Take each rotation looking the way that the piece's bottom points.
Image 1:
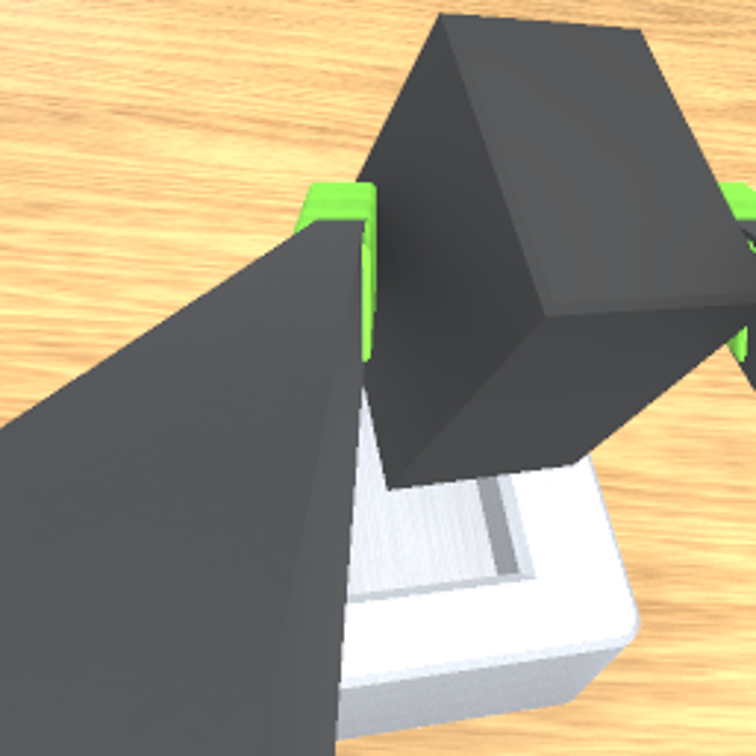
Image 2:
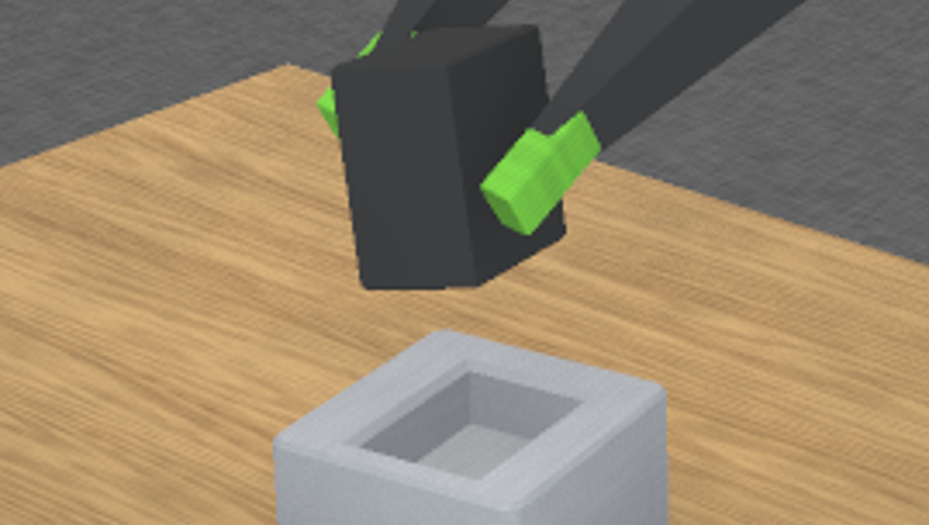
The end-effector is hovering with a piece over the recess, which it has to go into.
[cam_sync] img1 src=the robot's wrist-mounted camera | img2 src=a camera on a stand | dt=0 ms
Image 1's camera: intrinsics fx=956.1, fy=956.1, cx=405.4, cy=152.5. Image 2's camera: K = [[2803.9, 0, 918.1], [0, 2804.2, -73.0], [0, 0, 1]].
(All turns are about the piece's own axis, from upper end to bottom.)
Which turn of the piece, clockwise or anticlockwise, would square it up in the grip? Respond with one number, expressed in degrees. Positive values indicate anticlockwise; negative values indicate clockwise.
-14
